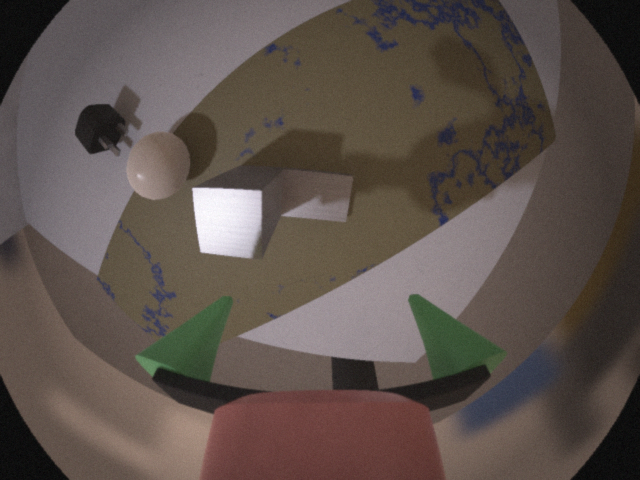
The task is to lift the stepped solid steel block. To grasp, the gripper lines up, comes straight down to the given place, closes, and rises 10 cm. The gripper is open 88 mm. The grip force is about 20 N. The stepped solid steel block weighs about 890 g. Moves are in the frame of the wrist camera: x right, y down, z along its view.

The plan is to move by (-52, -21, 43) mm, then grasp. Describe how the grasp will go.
The fingers miss it, and close on air.

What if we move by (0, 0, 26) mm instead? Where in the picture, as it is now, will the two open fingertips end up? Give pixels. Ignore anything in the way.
(248, 288) and (392, 287)

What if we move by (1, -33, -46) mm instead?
(174, 230) and (473, 227)

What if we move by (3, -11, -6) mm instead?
(232, 280) and (421, 277)

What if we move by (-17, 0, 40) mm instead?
(232, 282) and (361, 283)

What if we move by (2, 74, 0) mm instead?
(252, 409) and (395, 407)

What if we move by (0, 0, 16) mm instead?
(243, 292) and (398, 291)

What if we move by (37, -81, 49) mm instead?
(310, 168) and (424, 172)
